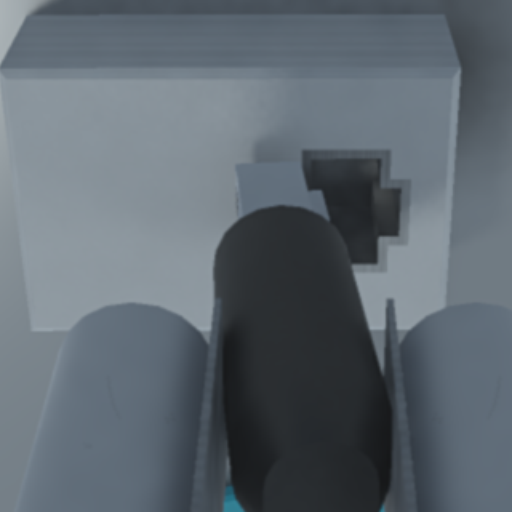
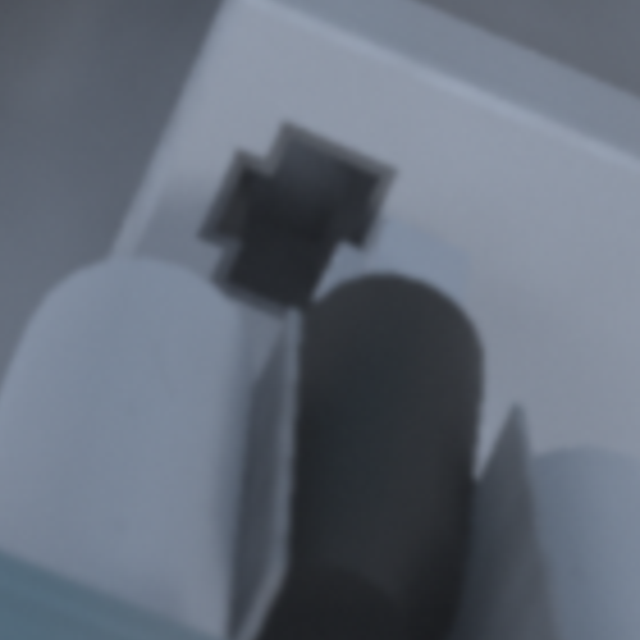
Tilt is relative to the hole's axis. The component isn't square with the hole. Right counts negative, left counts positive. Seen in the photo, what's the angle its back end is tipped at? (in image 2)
5°
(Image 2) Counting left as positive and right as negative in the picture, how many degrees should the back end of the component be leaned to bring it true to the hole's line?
-5°
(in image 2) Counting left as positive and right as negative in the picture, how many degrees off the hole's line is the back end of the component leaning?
5°
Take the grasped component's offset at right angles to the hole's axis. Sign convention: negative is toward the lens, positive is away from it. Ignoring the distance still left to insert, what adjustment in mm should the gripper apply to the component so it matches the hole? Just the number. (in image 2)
-4.2
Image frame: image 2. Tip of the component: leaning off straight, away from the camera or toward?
Away
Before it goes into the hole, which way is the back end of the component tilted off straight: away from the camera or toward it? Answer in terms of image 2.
The back end is tilted 2° toward the camera.
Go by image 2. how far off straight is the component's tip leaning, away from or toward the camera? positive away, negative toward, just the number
+2°
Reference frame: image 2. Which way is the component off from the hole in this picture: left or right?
right
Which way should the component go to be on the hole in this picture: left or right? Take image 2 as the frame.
left
